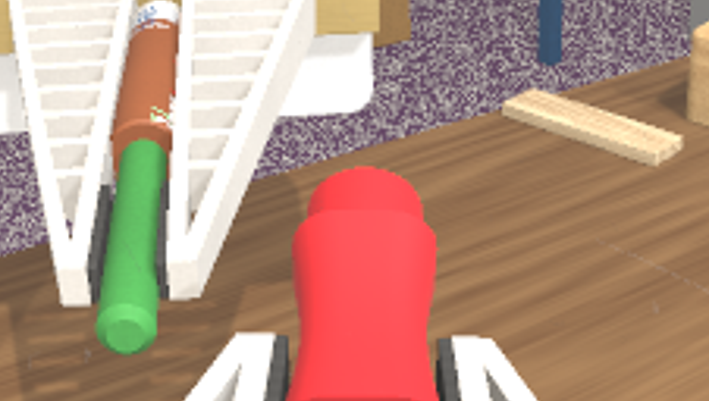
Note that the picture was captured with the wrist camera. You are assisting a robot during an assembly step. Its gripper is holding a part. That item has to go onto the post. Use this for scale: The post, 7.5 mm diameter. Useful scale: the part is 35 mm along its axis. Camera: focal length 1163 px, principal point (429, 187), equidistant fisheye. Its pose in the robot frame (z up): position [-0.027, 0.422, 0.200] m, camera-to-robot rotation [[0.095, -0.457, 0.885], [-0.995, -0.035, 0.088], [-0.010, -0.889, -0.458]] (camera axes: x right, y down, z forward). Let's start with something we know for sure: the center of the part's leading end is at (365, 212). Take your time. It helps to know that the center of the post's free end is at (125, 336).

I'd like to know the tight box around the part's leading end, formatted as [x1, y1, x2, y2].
[308, 166, 422, 255]
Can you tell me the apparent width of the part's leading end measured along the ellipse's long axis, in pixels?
114 px
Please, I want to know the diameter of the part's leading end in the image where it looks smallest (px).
89 px
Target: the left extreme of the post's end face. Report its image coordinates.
(106, 337)
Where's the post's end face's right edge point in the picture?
(144, 335)
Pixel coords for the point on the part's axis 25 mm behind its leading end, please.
(362, 372)
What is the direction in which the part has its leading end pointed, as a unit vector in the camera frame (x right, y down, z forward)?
[-0.03, -0.61, 0.79]
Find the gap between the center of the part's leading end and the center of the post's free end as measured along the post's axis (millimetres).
1.5 mm
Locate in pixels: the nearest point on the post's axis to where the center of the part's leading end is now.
(124, 343)
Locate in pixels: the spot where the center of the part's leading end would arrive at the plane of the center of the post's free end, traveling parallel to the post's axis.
(363, 205)
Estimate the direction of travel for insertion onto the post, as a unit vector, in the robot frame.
[0.96, 0.26, -0.01]
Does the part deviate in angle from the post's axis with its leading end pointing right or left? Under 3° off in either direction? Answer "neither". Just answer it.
right
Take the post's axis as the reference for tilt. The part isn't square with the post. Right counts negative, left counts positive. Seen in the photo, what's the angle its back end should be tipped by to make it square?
-7°
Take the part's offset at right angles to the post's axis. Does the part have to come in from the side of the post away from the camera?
No
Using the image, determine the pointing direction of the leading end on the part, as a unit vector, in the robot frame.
[0.98, 0.12, 0.18]
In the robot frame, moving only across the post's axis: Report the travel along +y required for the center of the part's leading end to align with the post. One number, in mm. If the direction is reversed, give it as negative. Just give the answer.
+28.4
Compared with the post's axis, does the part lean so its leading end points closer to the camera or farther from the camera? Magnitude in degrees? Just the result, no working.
closer, 11°
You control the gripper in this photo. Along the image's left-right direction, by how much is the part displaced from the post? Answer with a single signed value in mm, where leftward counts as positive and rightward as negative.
-28.9 mm
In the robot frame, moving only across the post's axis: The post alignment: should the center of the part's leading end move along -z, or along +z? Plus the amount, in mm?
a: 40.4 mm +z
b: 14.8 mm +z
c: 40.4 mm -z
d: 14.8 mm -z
d
